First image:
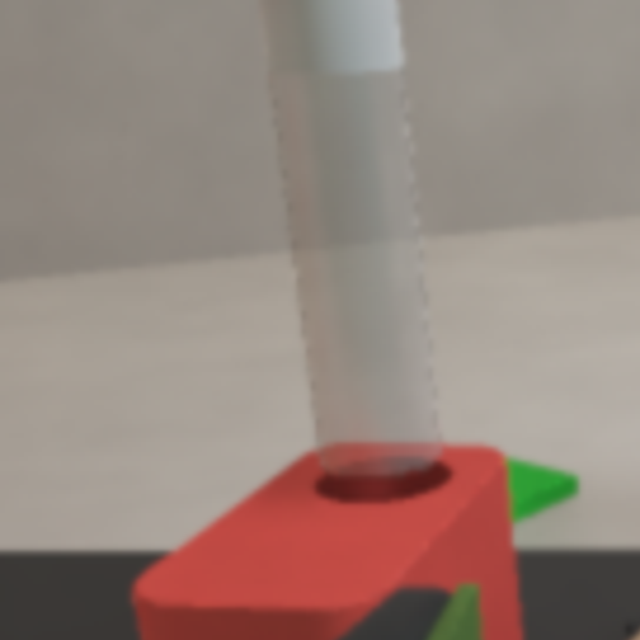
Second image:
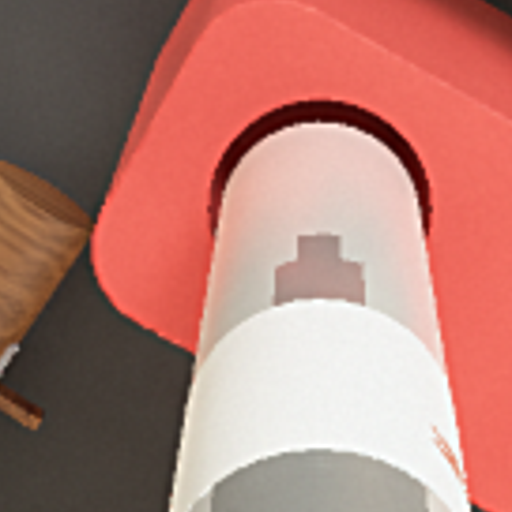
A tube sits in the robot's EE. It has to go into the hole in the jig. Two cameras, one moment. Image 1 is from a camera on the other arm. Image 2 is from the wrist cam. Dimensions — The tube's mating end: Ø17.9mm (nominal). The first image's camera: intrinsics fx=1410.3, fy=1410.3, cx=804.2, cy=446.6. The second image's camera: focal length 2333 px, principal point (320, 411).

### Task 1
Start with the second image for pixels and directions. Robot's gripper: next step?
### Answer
It's lined up and straight, so guide it straight in.
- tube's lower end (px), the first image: (382, 461)
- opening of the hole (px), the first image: (384, 479)
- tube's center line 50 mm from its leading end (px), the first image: (342, 127)
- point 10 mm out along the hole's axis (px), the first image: (376, 417)
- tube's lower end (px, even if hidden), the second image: (320, 216)
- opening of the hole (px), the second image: (320, 209)
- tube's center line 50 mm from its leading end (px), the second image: (320, 390)
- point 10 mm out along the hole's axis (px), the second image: (320, 236)
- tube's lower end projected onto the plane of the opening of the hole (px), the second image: (320, 209)
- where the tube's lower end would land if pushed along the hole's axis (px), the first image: (384, 479)
